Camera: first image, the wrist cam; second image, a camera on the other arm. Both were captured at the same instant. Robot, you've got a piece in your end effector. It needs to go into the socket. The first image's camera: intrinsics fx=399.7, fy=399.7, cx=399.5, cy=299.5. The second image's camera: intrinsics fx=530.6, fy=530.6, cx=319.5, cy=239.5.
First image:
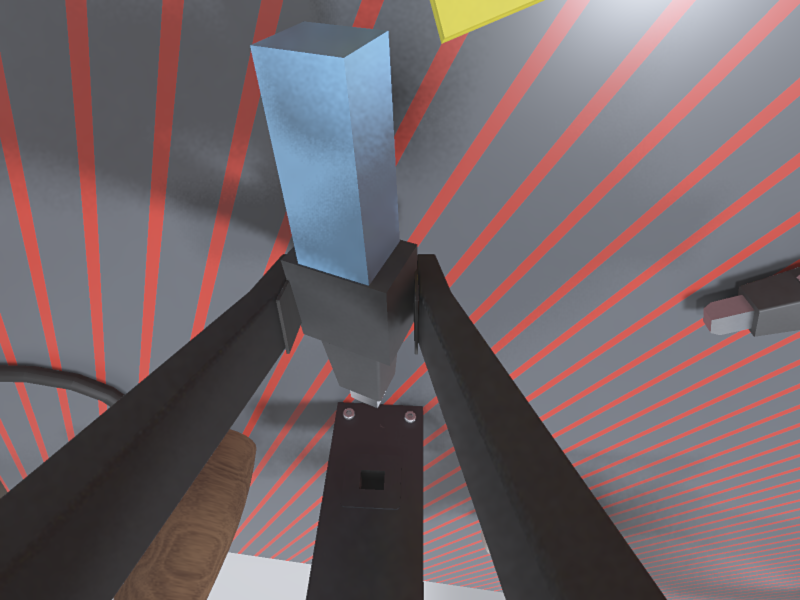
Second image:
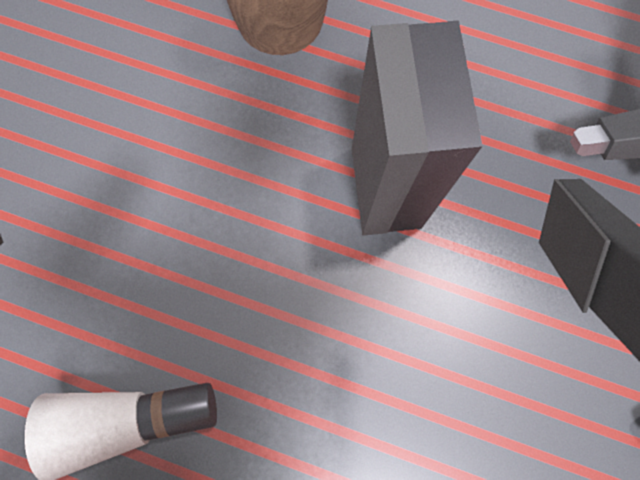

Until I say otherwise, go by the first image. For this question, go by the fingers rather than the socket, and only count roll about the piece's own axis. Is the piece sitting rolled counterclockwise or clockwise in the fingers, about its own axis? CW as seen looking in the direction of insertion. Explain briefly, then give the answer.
Across its leading end, its midline runs from (360, 393) to (379, 400)
Square in the fingers, that would run from (359, 396) to (380, 396)
So it's rolled about 23° clockwise
So: clockwise
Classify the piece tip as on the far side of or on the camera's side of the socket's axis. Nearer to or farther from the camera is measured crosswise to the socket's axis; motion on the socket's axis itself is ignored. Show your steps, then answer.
The first image: leading end at (369, 396), socket at (372, 479)
The second image: leading end at (575, 142), socket at (434, 151)
Let g be the gap along the axis, d the offset away from the first image's camera, and s the offset to the right in the first image
s ≈ 0.4 mm
In the first image it looks 21.4 mm out along the axis: 0.34 g + 0.94 d = 21.4
In the second image it looks 49.0 mm out along the axis: 0.97 g - 0.24 d + 0.06 s = 49.0
Solving: g = 51.5 mm, d = 4.1 mm
So: far side
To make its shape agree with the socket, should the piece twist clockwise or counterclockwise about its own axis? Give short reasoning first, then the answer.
Across its leading end, its midline runs from (360, 393) to (379, 400)
Matched to the socket, that would run from (359, 396) to (380, 397)
So it's rolled about 22° clockwise
So: counterclockwise
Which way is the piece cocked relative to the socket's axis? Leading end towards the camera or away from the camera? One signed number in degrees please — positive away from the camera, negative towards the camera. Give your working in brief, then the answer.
Leading end at (369, 396)
50 mm back along its center line: (352, 265)
If it were straight, that would be at (364, 262)
The difference has a component of 3.1 px towards the camera
At about 3.42 px/mm, that's 3.1 / 3.42 = 0.9 mm
Its rear end leans asin(0.9 / 50) = 1° that way, so its leading end points away from the camera
So: +1
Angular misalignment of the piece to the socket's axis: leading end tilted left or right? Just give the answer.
right
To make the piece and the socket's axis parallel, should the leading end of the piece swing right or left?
left
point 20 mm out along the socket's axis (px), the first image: (371, 457)
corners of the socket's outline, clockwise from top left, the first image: (361, 469), (385, 471), (383, 490), (359, 488)
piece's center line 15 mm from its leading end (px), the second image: (616, 137)
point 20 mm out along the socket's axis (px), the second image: (491, 146)
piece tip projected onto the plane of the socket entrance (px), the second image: (431, 156)
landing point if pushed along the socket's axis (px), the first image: (372, 468)
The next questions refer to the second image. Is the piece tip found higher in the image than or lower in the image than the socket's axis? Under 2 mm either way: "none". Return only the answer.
none
